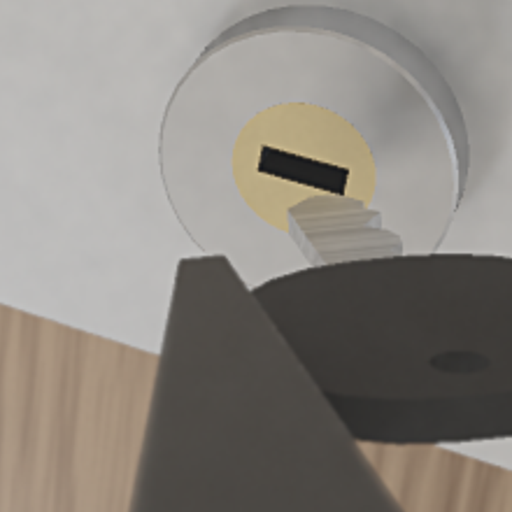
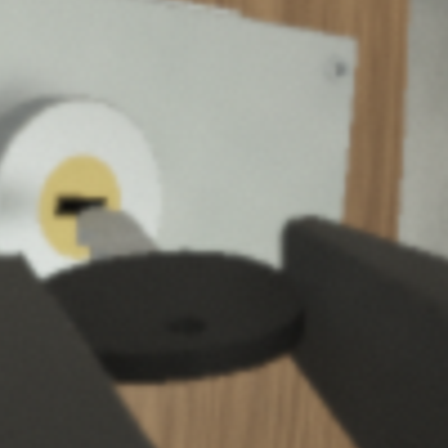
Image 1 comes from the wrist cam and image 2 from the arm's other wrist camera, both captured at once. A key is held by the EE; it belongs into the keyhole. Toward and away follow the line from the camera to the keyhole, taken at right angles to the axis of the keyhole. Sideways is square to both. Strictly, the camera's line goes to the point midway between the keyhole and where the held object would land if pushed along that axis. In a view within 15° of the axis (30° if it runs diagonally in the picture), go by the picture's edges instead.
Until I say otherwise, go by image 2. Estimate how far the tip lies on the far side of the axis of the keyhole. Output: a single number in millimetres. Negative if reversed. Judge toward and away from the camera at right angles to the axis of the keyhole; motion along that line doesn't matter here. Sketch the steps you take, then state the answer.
Image 2: tip at (94, 217), keyhole at (80, 206)
Image 1: tip at (323, 206), keyhole at (302, 170)
Let g be the gap along the axis, d the offset away from image 2's camera, and s the offset downward in image 2
s ≈ 1.1 mm
In image 2 it looks 1.9 mm out along the axis: 0.61 g + 0.79 d = 1.9
In image 1 it looks 3.2 mm across the axis (right is positive): -0.98 d - 0.2 s = 3.2
Solving: g = 7.6 mm, d = -3.5 mm
Answer: -3.5

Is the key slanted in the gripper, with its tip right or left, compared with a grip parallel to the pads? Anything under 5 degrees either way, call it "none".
none

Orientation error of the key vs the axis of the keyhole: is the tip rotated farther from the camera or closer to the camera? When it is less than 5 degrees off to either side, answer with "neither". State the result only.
Farther

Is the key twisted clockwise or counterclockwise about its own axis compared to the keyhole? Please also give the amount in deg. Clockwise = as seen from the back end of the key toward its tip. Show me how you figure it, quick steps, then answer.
Across its tip, its midline runs from (84, 218) to (103, 216)
Matched to the keyhole, that would run from (85, 216) to (102, 218)
So it's rolled about 14° counterclockwise
Answer: 14 degrees counterclockwise

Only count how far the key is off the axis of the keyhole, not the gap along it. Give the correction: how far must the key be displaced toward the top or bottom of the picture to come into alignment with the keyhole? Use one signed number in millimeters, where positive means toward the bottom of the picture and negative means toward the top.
-1.1 mm

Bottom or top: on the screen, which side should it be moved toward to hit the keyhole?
top
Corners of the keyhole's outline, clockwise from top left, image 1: (262, 144), (349, 169), (343, 196), (257, 171)
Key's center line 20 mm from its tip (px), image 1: (380, 280)
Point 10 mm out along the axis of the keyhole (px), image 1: (277, 214)
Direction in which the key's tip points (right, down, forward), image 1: [-0.03, -0.20, 0.98]
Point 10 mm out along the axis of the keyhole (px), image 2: (128, 214)
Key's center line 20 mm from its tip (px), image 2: (132, 269)
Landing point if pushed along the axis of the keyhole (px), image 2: (58, 211)
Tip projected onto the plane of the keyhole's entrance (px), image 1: (341, 173)

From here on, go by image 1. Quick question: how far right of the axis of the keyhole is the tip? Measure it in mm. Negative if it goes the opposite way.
3.3

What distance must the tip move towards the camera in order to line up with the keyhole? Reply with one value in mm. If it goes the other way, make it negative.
-1.7

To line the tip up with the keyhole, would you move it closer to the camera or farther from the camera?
Farther
